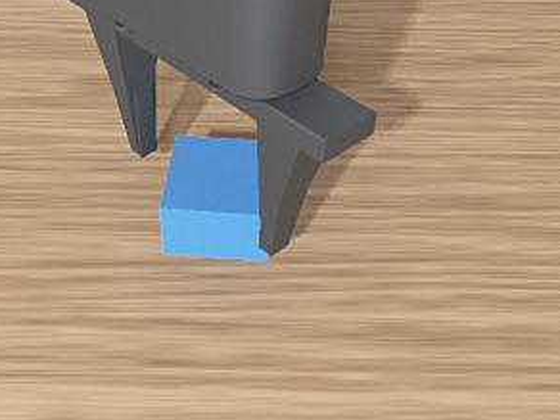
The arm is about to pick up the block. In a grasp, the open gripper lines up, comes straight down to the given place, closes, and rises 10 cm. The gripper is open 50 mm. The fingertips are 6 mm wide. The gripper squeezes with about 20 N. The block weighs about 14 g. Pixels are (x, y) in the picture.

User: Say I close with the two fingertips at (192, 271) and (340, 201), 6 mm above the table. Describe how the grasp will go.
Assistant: It slips out as the fingers close.
